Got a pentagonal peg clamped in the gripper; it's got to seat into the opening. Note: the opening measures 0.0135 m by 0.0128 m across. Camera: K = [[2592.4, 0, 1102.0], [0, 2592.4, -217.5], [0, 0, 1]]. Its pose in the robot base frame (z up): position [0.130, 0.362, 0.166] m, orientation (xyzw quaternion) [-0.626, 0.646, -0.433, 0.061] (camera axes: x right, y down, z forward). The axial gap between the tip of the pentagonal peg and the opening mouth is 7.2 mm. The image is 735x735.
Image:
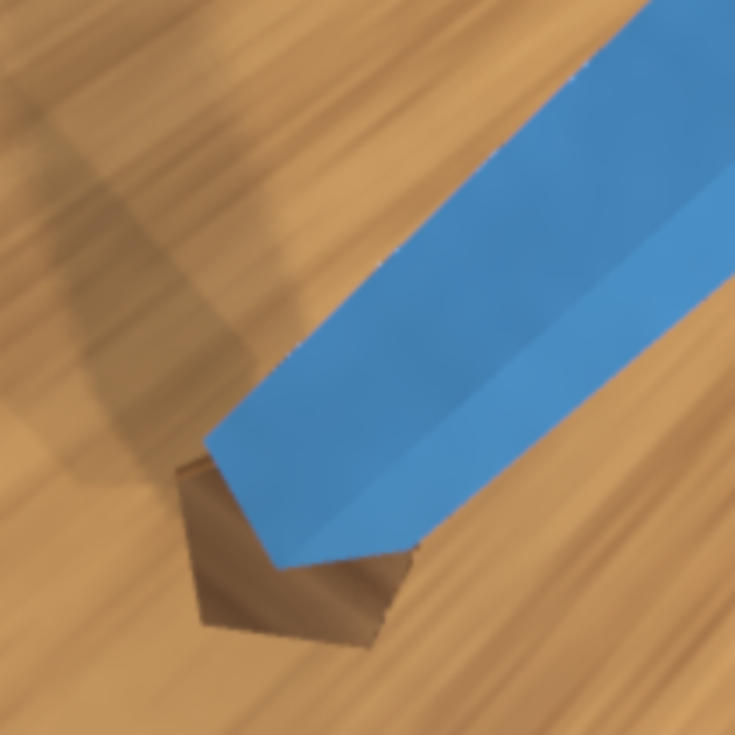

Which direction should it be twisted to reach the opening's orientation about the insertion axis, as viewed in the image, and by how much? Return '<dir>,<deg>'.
clockwise,22.3
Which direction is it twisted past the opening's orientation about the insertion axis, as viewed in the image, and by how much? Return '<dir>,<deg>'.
counterclockwise,22.3
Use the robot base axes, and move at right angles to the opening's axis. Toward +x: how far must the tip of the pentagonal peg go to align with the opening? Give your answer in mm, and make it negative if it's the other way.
0.1
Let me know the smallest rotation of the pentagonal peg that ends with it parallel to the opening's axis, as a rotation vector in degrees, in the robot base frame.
[-11, 2, 0]
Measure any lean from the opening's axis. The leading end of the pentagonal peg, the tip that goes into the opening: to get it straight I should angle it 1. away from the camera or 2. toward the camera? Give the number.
1
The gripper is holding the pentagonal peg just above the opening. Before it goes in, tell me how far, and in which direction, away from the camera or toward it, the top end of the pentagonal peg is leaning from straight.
3.7 degrees, away from the camera
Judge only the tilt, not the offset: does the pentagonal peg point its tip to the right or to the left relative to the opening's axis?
Left
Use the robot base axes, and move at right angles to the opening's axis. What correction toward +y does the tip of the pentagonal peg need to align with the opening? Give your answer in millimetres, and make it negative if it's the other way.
-1.0
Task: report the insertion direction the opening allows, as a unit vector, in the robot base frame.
[0.00, 0.00, -1.00]
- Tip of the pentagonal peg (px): x=321, y=463
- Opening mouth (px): x=302, y=530
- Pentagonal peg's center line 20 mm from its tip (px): x=529, y=272
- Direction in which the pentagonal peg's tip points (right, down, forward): [-0.63, 0.57, 0.54]
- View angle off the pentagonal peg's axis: 35.8°
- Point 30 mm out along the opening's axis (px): x=490, y=215
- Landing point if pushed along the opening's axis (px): x=281, y=531
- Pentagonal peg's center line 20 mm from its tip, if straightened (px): x=447, y=249
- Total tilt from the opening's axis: 11.1°
